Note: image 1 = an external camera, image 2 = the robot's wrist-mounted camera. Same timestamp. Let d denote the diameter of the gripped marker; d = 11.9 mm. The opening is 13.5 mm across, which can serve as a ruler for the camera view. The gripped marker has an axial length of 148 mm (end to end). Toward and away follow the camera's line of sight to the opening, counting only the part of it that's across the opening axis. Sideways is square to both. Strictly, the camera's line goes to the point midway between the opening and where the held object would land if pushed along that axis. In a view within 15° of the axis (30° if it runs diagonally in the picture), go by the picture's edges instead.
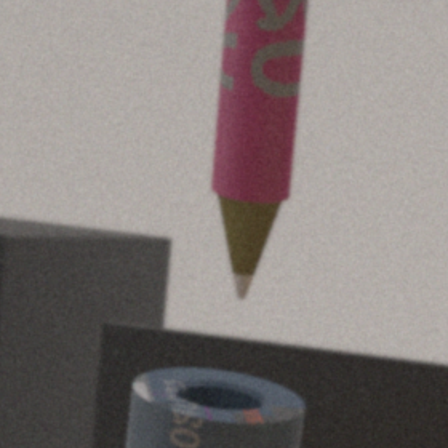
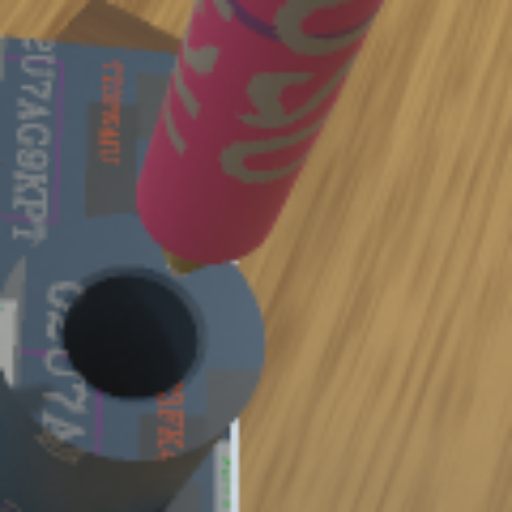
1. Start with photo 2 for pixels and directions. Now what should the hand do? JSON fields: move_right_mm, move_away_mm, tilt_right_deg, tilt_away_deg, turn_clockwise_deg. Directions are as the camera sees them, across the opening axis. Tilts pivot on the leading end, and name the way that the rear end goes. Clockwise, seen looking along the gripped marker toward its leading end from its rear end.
{"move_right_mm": -1.1, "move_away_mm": -1.0, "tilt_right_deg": 2, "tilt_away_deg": 2, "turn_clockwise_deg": 0}
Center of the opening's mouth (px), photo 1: (219, 394)
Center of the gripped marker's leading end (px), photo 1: (241, 298)
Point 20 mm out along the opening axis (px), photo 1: (236, 270)
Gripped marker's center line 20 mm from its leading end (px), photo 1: (252, 169)
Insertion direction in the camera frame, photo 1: [-0.17, 0.92, 0.36]
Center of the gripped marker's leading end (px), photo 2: (177, 271)
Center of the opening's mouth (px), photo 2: (132, 333)
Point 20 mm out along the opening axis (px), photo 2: (171, 256)
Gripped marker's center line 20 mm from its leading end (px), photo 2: (215, 181)
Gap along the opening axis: 0.0156 m
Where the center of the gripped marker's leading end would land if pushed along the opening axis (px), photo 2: (146, 330)
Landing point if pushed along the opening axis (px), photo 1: (228, 394)
